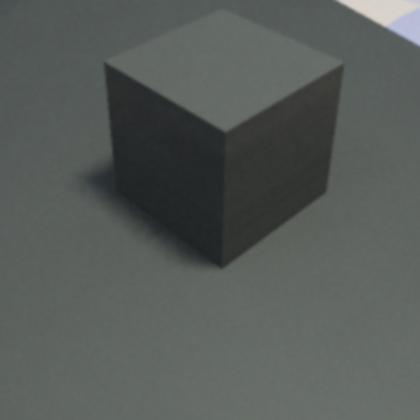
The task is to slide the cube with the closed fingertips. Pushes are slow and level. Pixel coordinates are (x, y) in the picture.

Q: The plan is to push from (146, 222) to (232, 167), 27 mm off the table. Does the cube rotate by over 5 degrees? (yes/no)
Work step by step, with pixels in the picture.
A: In the picture, it goes mostly right.
The center of mass is at (222, 130). Projected to the push's height, it's at (222, 112).
The push's line passes below the center of mass.
Pushing right, below the center of mass, turns it counterclockwise.
Answer: yes
